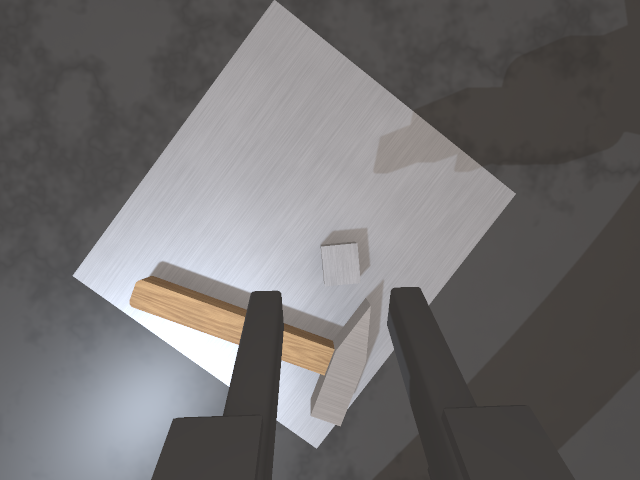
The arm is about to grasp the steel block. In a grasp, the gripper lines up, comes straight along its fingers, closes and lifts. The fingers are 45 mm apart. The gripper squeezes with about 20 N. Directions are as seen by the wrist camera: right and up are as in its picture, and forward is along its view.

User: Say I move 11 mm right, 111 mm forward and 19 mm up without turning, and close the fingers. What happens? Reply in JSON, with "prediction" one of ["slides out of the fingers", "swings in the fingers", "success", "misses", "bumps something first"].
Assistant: {"prediction": "success"}
